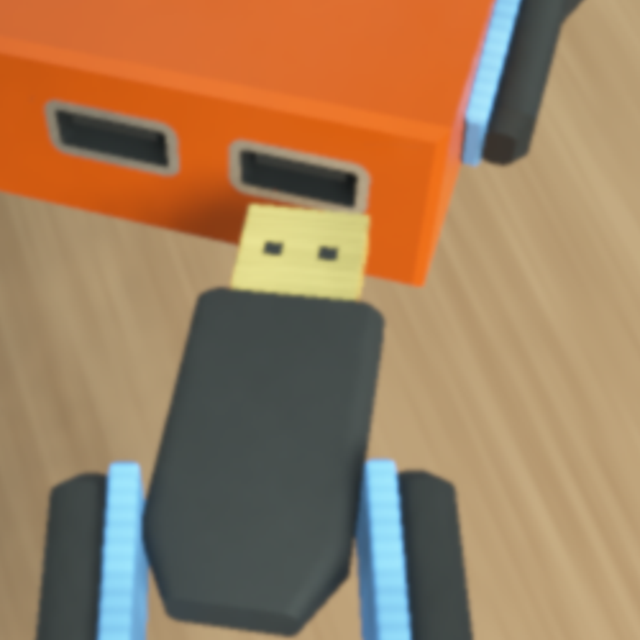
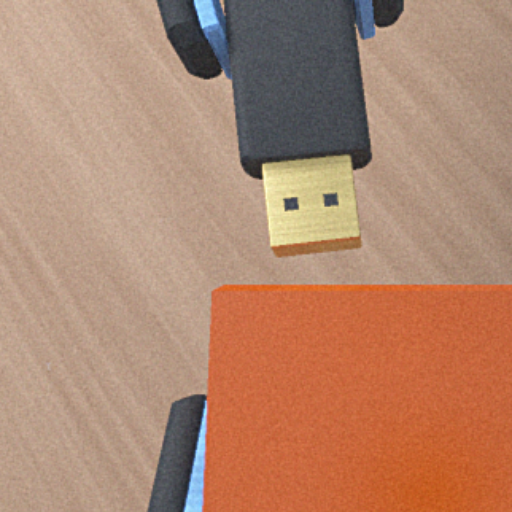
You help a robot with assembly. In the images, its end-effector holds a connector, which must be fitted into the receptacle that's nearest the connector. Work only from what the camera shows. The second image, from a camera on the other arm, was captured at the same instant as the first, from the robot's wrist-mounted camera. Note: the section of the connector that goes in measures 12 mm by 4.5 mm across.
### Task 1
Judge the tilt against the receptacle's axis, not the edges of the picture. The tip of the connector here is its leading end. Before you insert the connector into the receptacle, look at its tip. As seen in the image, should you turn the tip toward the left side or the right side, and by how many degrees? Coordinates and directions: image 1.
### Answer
The right side, 7 degrees
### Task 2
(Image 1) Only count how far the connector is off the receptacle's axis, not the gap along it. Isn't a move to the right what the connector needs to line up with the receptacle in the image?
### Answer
No
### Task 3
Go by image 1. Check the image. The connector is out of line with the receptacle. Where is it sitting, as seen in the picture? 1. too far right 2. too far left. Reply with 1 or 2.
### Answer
1
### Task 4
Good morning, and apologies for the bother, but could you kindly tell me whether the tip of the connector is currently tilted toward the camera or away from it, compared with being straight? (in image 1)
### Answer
Away
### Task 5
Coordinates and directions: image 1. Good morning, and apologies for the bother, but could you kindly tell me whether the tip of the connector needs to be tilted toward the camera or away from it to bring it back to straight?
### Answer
Toward
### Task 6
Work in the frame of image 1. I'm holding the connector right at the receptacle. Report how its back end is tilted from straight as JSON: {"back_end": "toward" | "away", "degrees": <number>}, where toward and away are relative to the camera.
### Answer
{"back_end": "toward", "degrees": 2}
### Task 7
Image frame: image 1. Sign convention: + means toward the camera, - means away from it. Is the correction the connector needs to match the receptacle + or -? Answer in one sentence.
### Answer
The correction is -.
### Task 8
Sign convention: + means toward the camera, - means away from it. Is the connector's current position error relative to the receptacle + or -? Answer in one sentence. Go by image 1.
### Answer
The error is +.
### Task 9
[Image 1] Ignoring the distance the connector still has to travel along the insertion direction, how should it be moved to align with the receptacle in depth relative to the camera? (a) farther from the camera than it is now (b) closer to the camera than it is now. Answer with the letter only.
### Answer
a
